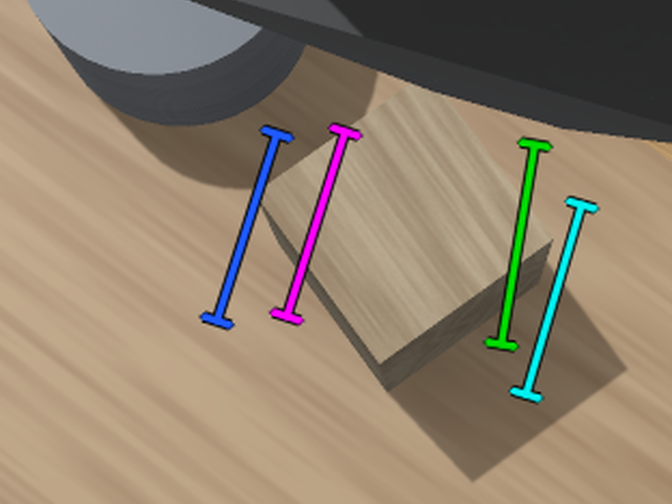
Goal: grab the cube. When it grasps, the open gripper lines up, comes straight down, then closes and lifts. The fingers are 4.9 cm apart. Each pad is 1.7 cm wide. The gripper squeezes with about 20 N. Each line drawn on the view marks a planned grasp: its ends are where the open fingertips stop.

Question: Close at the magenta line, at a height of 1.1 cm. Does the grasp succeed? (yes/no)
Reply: no
